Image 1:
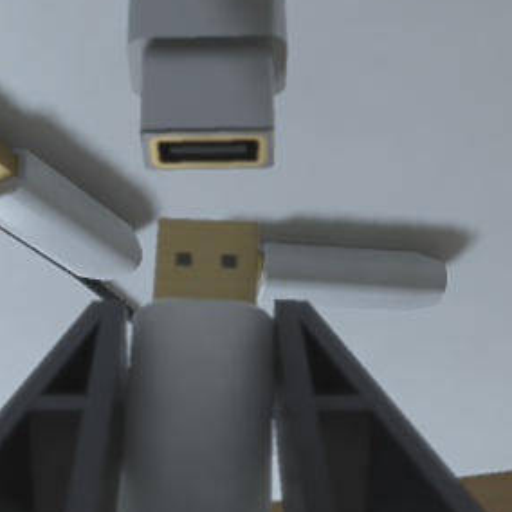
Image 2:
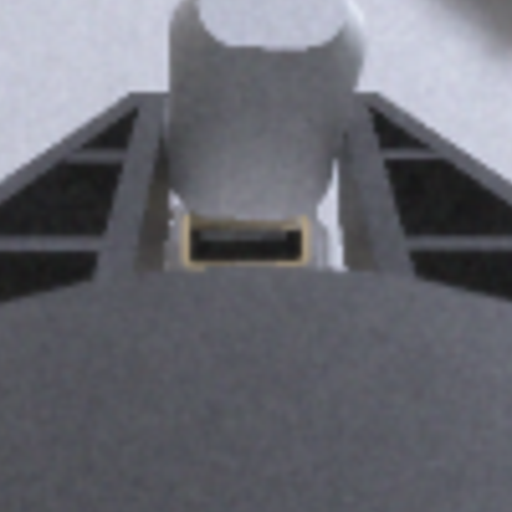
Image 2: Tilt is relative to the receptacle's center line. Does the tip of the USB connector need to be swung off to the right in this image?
Yes.
